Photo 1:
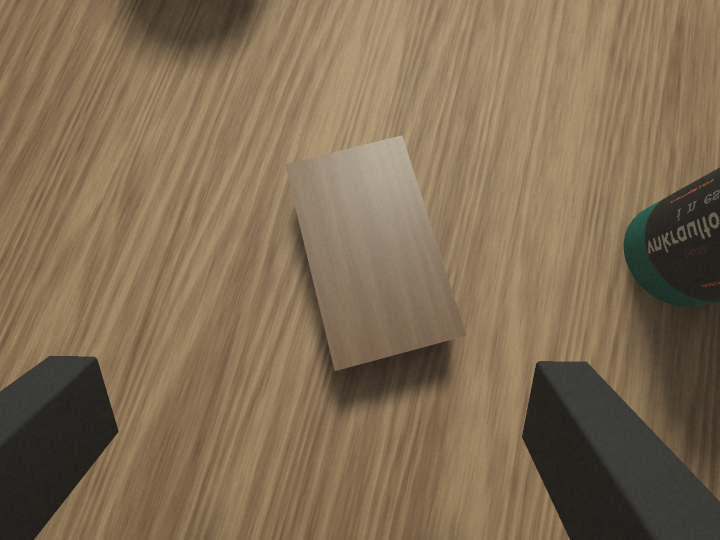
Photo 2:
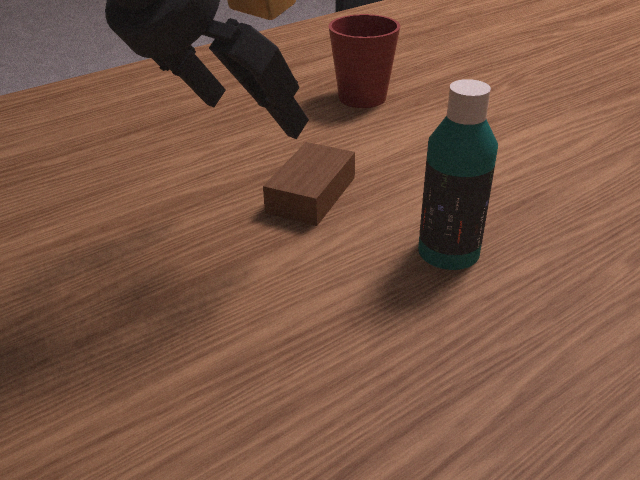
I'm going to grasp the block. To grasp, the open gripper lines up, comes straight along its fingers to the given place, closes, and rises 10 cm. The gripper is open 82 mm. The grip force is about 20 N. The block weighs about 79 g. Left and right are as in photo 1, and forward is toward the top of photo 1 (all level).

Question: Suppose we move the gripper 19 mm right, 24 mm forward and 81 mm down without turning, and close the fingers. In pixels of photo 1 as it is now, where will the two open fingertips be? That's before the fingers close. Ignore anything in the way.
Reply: [288, 319] and [490, 321]

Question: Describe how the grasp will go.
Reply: It's held firmly, and lifts cleanly.

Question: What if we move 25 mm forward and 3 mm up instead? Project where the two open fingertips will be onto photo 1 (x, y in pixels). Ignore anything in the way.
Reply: [117, 270] and [522, 272]

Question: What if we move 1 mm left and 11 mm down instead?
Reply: [134, 392] and [503, 397]
